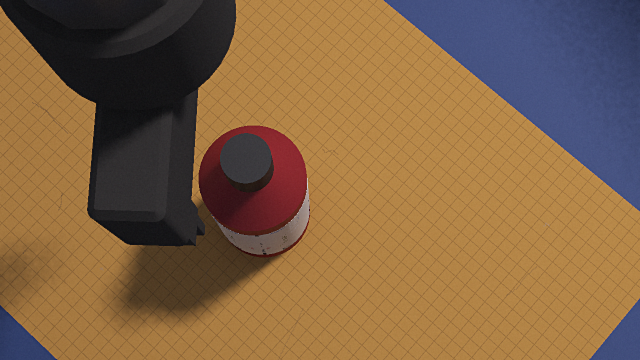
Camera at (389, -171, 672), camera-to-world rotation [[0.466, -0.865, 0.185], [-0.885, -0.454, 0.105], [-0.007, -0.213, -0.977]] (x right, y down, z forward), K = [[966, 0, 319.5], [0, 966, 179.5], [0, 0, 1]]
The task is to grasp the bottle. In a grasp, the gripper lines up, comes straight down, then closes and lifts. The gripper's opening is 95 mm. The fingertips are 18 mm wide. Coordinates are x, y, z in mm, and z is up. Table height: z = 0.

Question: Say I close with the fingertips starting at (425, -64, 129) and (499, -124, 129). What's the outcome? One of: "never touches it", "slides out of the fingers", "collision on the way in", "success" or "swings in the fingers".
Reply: slides out of the fingers
